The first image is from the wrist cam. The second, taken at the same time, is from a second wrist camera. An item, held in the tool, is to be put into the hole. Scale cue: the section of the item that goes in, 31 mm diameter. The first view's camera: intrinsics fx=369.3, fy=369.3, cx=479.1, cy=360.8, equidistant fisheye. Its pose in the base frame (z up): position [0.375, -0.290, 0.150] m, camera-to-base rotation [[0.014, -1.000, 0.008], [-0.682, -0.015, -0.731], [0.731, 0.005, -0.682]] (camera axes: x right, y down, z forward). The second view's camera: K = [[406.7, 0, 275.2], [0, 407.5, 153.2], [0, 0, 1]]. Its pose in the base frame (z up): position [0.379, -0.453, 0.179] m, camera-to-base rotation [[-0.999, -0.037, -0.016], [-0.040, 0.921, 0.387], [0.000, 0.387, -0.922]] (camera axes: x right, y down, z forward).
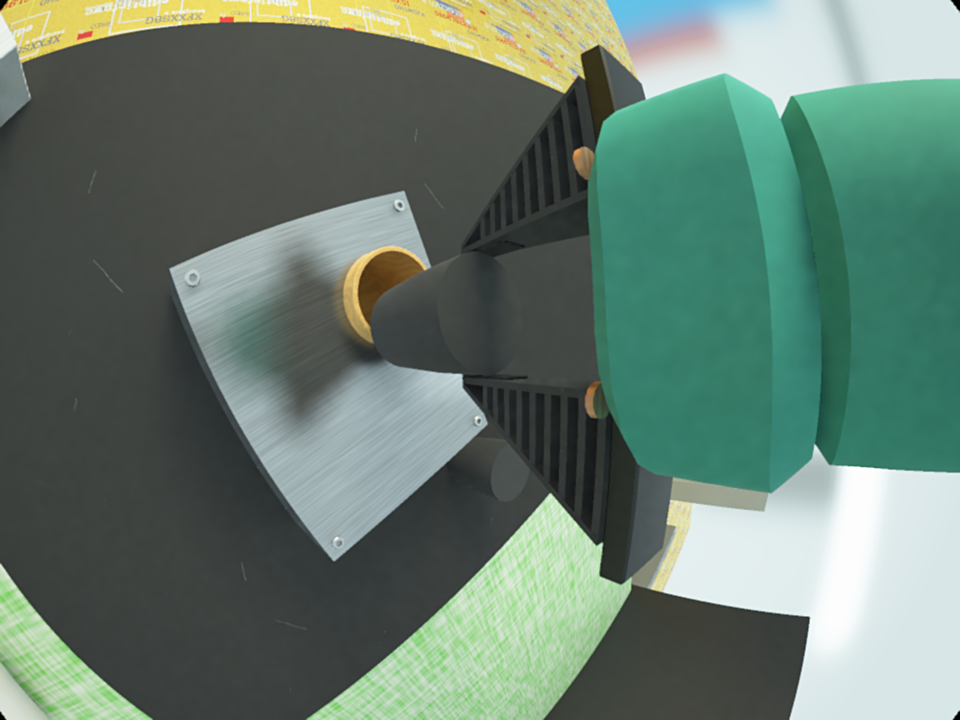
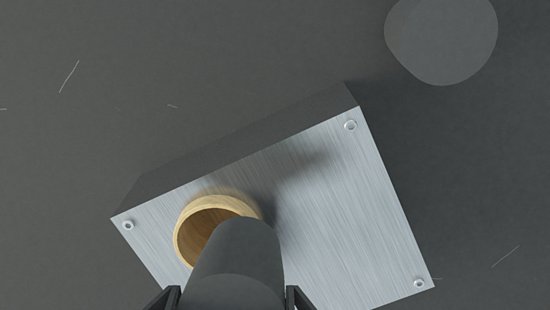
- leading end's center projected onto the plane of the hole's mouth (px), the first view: (399, 327)
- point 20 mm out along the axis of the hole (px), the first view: (435, 286)
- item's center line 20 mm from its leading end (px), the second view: (238, 282)
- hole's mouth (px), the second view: (217, 242)
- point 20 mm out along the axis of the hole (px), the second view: (209, 277)
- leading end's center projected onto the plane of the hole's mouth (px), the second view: (245, 241)
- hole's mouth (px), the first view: (397, 295)
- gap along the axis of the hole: 4 mm
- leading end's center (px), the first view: (405, 326)
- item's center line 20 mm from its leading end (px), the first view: (445, 319)

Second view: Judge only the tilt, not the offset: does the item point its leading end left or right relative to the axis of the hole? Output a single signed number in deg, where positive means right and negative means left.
2.4

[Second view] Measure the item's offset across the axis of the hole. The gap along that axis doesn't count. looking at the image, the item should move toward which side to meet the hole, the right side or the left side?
the left side

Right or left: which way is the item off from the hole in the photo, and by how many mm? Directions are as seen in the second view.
Right, 11 mm
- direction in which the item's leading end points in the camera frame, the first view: [-0.73, 0.04, 0.68]

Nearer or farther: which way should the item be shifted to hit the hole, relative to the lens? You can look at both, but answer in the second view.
Farther
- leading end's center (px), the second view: (244, 246)
